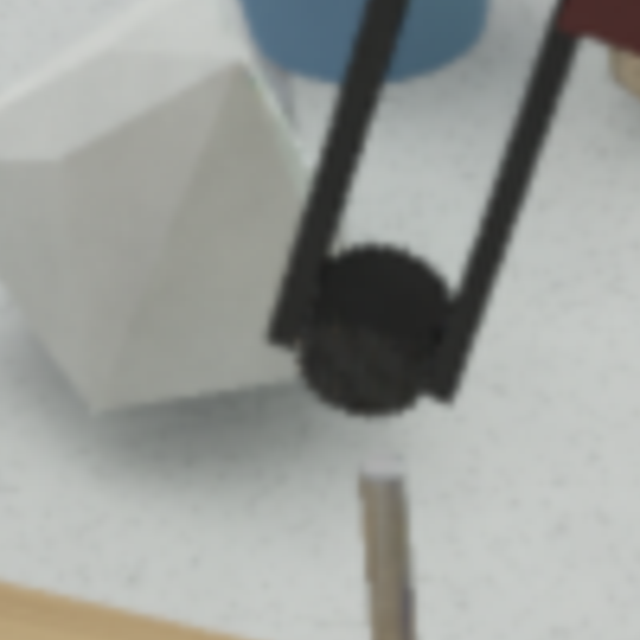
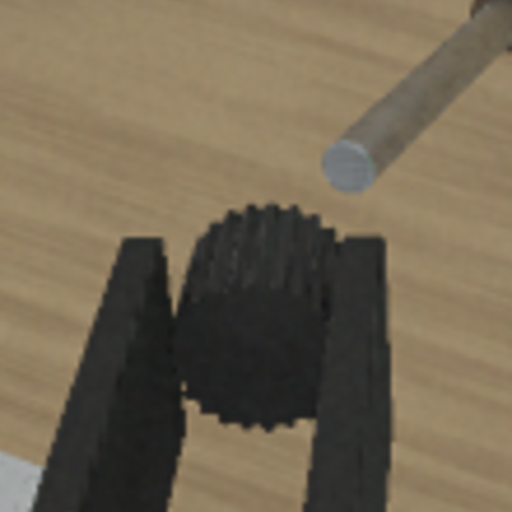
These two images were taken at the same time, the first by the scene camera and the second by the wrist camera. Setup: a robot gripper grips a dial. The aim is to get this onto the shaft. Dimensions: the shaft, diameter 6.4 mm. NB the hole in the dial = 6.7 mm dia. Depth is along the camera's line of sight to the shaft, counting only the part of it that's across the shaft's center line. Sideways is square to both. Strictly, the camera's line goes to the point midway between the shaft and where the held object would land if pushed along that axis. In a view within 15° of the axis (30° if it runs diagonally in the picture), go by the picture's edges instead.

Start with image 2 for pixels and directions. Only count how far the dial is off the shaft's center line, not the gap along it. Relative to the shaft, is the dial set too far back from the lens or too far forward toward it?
Too far back from the lens, 4 mm.

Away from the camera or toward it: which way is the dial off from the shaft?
away

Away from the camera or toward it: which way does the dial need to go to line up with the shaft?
toward

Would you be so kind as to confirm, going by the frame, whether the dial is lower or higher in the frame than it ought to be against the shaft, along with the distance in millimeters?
Lower, 3 mm

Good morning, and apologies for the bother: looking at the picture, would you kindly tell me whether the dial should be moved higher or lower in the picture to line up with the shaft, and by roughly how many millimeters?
Higher, by 3 mm

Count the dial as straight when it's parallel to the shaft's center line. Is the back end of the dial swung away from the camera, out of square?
No

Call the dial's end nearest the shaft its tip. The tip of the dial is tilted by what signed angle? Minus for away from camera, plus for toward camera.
-8°

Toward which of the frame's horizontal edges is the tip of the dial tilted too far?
Toward the top edge

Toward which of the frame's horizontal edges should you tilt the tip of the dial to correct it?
Toward the bottom edge

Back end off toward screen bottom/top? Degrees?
Toward screen bottom, 17°
